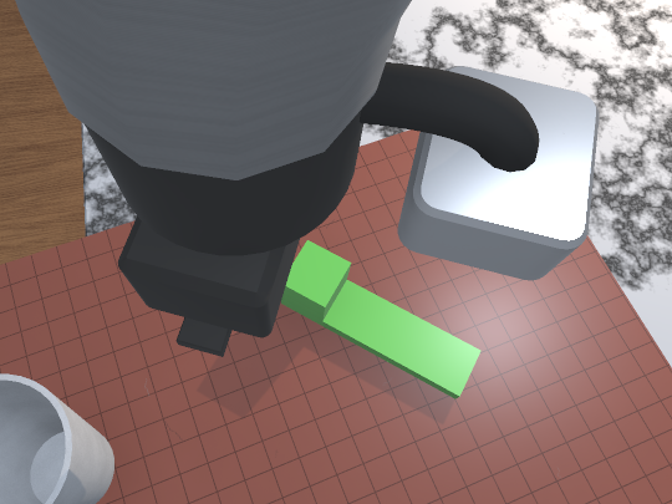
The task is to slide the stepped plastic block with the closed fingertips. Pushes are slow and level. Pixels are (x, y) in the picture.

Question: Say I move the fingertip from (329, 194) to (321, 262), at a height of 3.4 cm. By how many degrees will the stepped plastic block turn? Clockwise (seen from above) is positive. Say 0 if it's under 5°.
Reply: -10
